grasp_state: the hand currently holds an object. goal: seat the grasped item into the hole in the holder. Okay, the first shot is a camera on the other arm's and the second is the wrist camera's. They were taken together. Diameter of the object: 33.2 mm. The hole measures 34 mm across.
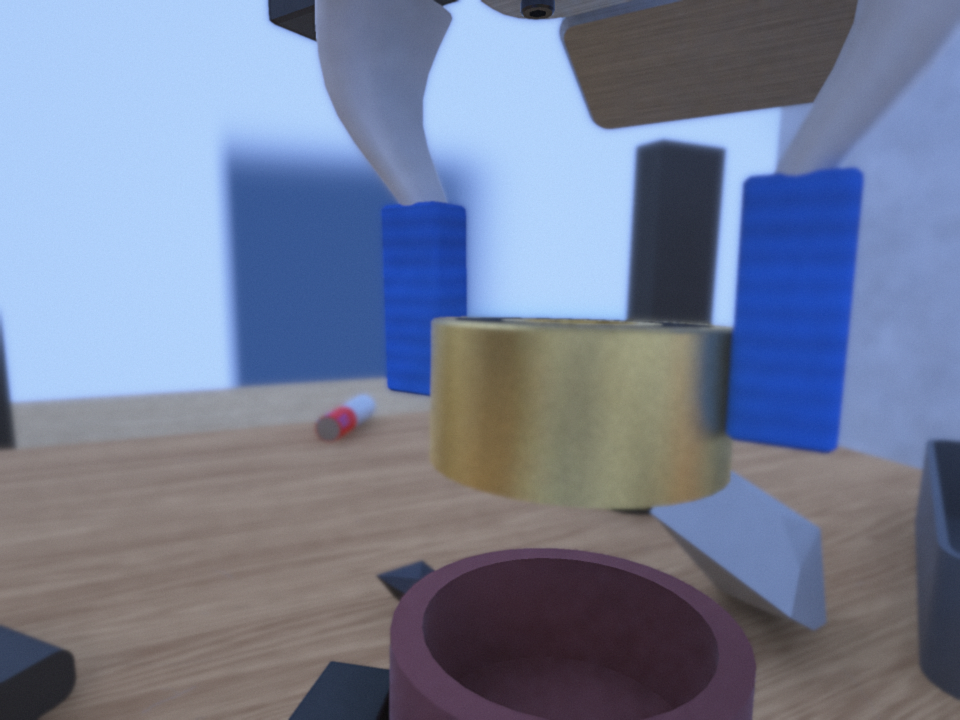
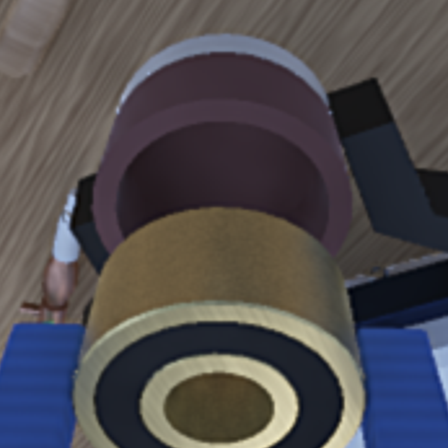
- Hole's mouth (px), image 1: (565, 620)
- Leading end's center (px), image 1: (574, 457)
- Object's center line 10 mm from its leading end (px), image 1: (578, 370)
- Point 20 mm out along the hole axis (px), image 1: (572, 456)
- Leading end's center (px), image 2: (221, 307)
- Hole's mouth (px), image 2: (222, 213)
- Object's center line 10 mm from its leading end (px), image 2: (220, 369)
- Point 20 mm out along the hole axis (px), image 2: (219, 307)
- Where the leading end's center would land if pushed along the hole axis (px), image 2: (224, 213)
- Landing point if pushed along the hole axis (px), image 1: (567, 621)
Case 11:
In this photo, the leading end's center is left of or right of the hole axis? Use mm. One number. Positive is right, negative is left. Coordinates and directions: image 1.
0.3
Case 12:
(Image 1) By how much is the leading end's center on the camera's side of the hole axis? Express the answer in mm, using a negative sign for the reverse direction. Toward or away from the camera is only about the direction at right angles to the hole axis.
0.1
